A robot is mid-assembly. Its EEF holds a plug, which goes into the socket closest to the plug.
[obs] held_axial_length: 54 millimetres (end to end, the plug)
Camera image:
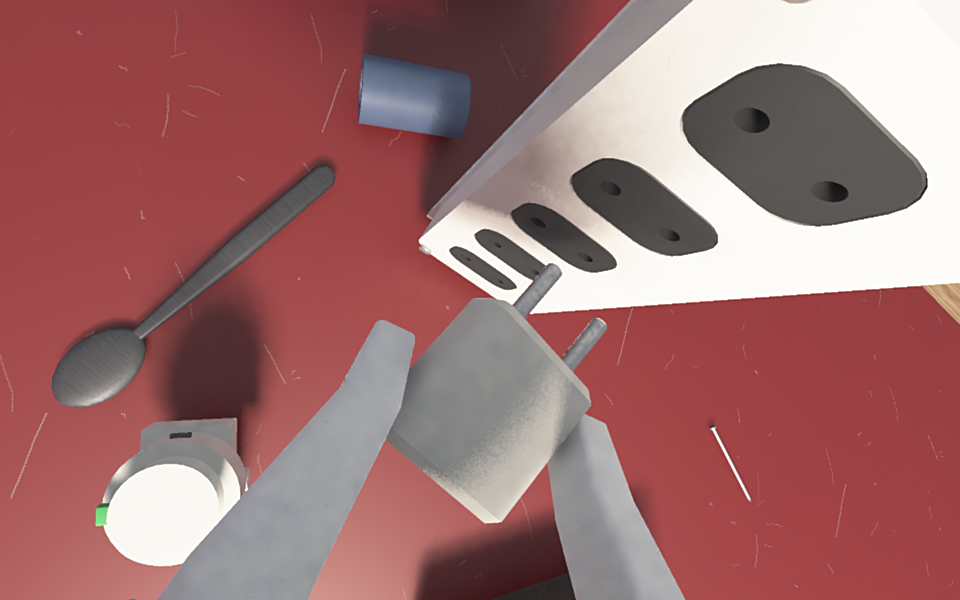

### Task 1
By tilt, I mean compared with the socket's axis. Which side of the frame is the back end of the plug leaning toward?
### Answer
Left
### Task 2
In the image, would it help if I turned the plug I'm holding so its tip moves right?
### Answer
No
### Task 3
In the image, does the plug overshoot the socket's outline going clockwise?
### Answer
Yes.
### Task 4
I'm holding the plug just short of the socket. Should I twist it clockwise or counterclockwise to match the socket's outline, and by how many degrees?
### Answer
Counterclockwise, 10 degrees.
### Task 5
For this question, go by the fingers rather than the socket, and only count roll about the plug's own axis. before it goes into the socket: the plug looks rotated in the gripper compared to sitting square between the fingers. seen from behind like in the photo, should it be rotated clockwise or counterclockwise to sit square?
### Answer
counterclockwise
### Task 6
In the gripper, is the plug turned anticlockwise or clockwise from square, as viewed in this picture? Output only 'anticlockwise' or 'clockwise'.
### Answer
clockwise
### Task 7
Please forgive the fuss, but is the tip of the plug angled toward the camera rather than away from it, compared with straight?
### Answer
No
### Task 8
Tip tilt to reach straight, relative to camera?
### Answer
4° toward the camera.
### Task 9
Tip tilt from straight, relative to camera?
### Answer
4° away from the camera.
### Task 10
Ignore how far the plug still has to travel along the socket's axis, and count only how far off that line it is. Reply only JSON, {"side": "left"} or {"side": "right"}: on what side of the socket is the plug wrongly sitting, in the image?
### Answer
{"side": "left"}
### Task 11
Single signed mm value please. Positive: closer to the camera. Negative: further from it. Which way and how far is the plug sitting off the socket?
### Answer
-6.3
